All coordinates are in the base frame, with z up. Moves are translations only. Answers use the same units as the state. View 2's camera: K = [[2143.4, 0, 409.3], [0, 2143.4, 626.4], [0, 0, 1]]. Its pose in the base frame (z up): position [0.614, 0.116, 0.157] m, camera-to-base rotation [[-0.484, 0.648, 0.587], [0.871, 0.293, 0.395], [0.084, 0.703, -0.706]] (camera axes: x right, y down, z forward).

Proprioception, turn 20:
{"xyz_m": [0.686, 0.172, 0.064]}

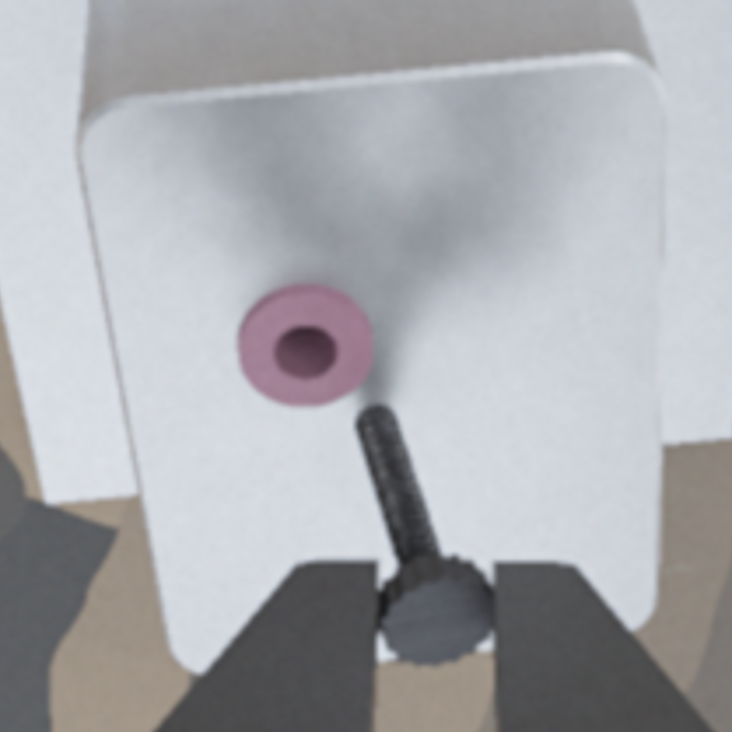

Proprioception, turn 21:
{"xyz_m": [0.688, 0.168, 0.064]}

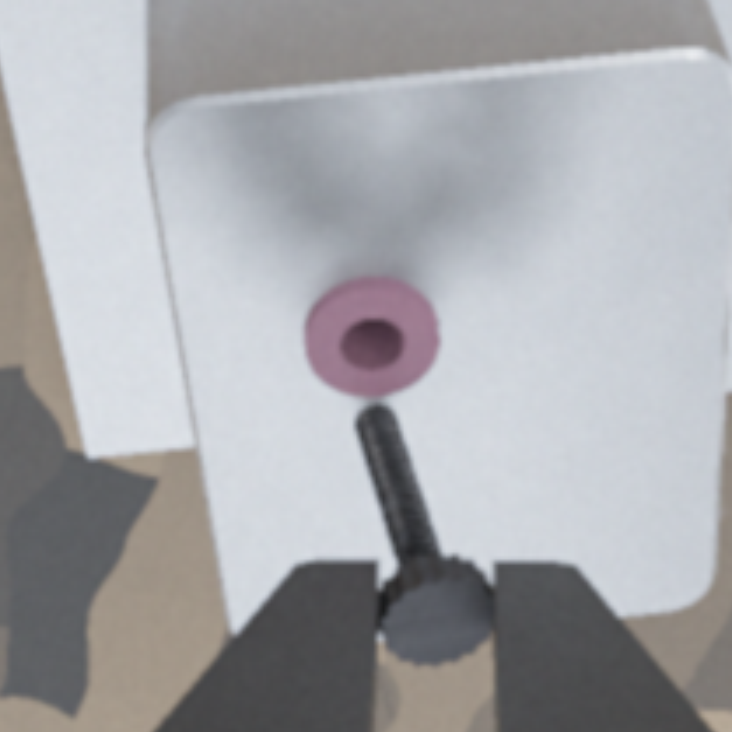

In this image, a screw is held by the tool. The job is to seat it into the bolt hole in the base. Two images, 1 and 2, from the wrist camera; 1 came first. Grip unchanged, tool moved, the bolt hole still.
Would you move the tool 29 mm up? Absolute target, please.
[0.688, 0.168, 0.093]
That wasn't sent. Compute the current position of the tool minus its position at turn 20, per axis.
[0.002, -0.004, 0.000]
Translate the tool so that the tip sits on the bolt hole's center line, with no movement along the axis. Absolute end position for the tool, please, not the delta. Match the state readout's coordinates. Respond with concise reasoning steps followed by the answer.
Now at [0.688, 0.168, 0.064]
Move by [-0.005, -0.003, 0.000]
x: 0.688 - 0.005 = 0.683
y: 0.168 - 0.003 = 0.165
z: 0.064 + 0.000 = 0.064
Answer: [0.683, 0.165, 0.064]
